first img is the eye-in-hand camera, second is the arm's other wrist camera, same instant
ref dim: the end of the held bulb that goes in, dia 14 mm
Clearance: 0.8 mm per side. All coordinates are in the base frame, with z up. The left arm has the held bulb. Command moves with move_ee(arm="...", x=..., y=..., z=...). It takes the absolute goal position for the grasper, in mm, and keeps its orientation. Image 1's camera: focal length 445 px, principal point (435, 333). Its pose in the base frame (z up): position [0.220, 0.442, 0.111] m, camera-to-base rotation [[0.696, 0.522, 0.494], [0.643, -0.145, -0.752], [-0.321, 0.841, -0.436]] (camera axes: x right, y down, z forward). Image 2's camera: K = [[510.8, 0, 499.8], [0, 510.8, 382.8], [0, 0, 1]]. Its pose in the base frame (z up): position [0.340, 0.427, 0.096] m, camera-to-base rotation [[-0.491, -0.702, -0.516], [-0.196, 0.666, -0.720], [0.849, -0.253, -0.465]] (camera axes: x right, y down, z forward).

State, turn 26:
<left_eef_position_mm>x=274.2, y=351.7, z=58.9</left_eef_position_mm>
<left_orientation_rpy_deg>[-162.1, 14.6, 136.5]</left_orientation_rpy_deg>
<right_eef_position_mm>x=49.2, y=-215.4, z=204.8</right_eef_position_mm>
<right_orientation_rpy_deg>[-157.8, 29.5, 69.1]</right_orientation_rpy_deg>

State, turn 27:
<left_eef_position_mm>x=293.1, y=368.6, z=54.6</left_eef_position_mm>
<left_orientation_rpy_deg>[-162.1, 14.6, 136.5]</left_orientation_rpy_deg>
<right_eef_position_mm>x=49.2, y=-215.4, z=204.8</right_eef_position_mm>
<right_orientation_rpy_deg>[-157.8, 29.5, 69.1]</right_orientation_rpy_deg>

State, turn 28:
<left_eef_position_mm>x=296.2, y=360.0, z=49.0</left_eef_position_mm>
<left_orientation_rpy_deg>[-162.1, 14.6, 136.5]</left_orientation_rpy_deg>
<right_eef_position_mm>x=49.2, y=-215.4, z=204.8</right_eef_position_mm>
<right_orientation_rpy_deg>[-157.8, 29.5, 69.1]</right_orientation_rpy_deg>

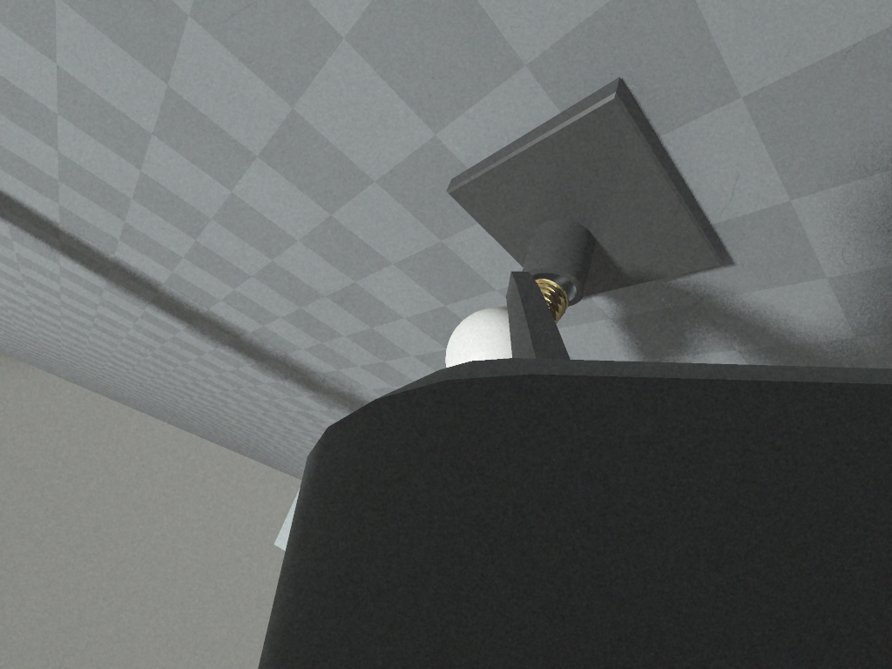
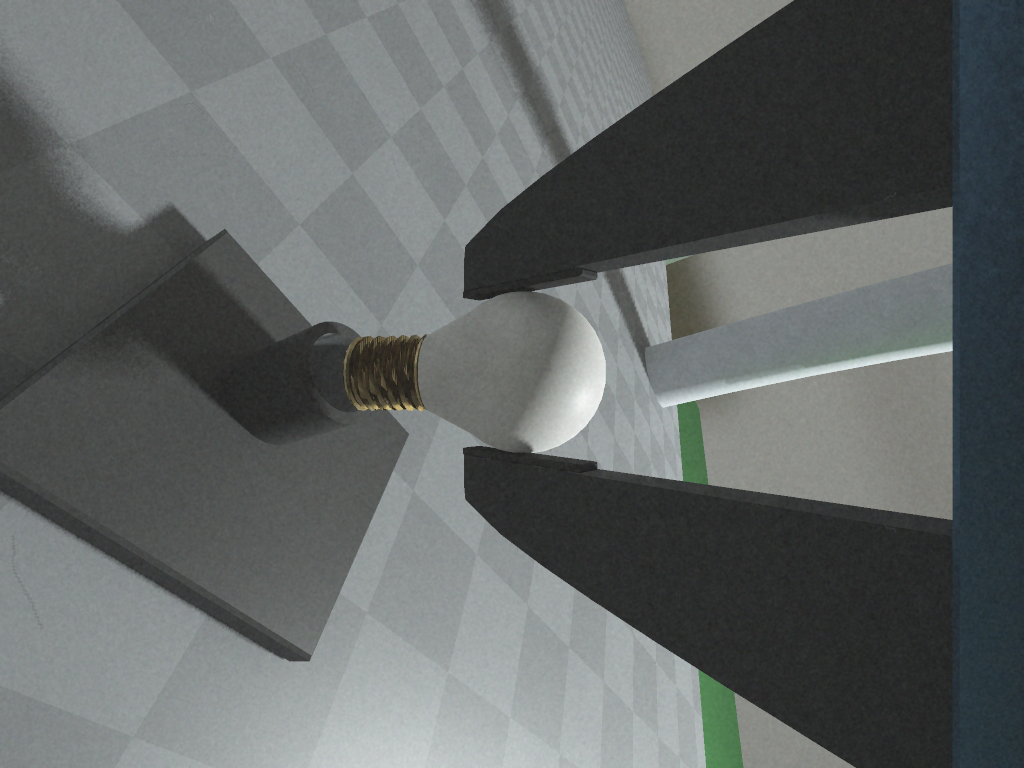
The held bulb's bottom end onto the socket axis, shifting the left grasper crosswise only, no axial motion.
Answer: move_ee(arm="left", x=297.2, y=359.2, z=49.0)

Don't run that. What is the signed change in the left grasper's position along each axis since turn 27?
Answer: x=3.1, y=-8.6, z=-5.6
